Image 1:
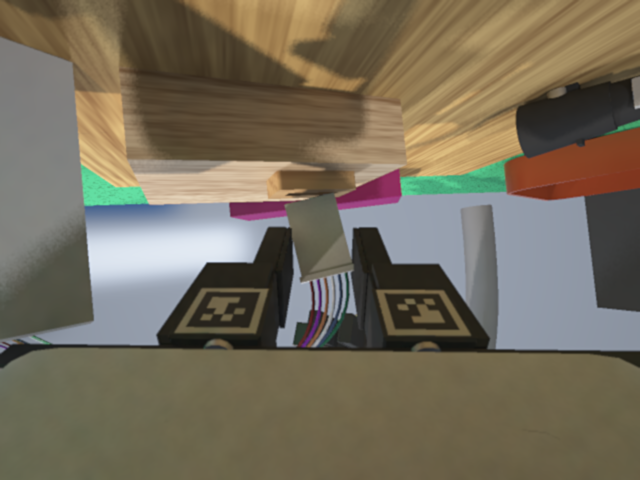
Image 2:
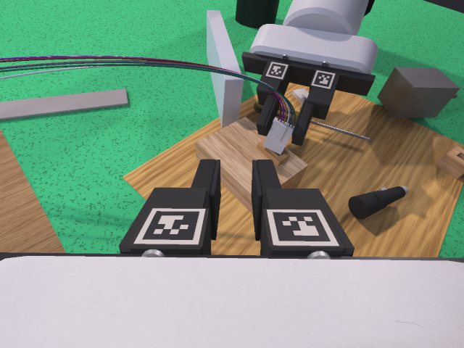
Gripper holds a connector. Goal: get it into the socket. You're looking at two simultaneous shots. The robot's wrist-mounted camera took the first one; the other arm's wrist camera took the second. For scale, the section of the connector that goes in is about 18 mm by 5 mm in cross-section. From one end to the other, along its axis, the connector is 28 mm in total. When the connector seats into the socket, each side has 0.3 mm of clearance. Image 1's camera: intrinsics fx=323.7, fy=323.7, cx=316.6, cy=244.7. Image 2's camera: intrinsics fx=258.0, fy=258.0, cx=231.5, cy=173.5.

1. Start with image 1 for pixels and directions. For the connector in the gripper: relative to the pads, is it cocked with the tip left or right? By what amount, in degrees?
left, 14°

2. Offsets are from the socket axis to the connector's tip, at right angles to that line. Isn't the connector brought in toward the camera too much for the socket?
No

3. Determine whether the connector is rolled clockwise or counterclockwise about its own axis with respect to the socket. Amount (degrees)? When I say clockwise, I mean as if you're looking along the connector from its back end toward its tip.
counterclockwise, 25°

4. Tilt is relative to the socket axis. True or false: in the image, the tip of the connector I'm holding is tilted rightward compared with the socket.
False

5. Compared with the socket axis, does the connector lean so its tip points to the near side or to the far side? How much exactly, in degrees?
far side, 8°

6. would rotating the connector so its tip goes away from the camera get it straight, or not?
no

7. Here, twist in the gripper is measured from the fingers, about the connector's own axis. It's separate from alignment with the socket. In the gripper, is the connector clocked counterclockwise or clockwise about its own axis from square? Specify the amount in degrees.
counterclockwise, 2°
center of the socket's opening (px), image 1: [311, 193]
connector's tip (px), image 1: [309, 199]
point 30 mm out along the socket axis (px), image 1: [320, 278]
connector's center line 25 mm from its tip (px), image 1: [326, 267]
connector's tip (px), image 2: [272, 148]
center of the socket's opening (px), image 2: [273, 148]
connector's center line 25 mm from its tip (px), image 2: [283, 127]
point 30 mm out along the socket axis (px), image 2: [281, 122]
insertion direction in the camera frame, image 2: [-0.08, 0.63, 0.77]
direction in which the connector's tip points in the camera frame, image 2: [-0.26, 0.66, 0.71]
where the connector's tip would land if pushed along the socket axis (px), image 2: [271, 150]
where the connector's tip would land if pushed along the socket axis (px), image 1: [309, 195]
